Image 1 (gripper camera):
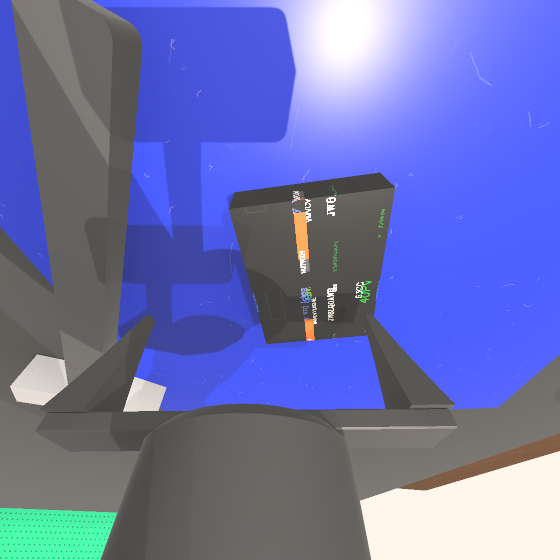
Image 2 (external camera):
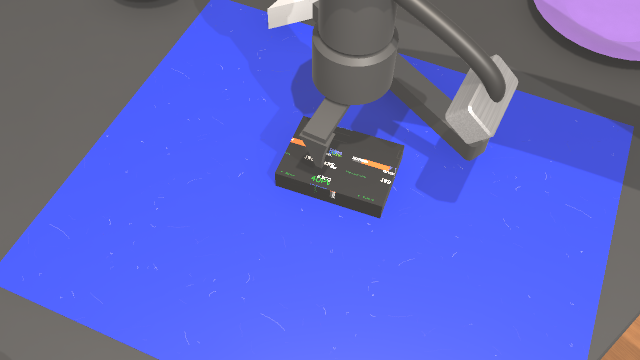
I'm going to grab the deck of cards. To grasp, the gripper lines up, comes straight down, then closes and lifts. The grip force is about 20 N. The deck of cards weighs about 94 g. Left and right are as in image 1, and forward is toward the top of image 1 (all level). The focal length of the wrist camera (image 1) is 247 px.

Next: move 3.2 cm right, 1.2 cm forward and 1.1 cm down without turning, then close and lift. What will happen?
The fingers miss it, and close on air.

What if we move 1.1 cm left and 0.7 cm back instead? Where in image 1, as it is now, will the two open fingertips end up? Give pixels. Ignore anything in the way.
[136, 328] and [338, 326]

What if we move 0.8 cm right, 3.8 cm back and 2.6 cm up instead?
[174, 406] and [377, 404]
